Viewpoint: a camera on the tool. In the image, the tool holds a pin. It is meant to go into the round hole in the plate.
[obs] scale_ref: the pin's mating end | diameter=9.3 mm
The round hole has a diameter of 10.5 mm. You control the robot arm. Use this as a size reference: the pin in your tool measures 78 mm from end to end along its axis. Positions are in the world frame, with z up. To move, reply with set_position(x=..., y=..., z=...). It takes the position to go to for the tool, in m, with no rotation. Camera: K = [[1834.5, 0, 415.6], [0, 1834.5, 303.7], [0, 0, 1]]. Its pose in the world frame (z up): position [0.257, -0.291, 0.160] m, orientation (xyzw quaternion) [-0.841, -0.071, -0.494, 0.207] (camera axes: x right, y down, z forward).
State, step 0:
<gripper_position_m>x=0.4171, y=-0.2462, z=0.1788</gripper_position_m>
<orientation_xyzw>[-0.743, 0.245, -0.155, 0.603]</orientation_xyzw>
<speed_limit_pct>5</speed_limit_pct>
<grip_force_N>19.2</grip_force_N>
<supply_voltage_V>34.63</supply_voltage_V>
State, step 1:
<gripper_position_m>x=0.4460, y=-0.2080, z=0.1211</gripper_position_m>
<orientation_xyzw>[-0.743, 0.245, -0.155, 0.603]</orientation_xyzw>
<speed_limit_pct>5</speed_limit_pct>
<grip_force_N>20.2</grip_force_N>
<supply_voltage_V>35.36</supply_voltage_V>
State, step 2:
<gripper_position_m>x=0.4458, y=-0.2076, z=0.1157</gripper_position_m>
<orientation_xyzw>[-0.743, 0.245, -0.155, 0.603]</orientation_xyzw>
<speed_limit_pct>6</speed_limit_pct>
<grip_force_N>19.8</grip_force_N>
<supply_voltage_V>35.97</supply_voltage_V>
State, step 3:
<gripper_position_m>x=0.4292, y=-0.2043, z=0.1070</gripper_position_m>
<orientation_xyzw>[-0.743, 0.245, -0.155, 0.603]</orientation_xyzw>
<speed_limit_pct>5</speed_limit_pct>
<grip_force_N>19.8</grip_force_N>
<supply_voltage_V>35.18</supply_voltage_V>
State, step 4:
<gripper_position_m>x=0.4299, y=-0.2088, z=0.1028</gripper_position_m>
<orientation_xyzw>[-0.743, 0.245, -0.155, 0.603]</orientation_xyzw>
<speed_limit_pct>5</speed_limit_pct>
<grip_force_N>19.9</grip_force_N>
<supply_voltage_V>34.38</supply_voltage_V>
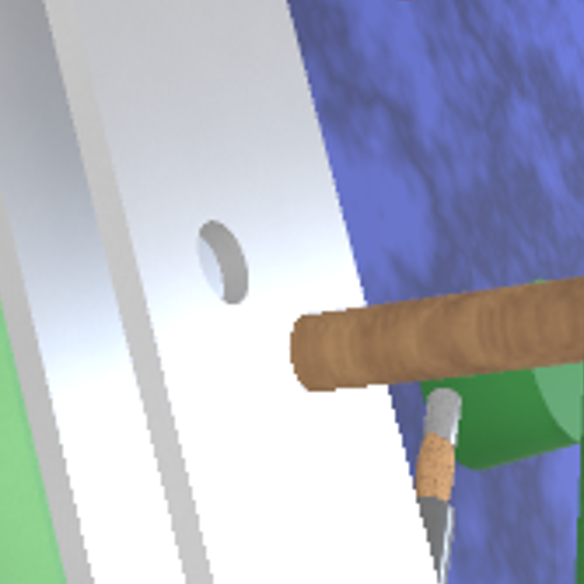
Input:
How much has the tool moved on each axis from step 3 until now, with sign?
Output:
x=0.0007, y=-0.0045, z=-0.0042

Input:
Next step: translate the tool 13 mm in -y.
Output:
set_position(x=0.4299, y=-0.2218, z=0.1028)
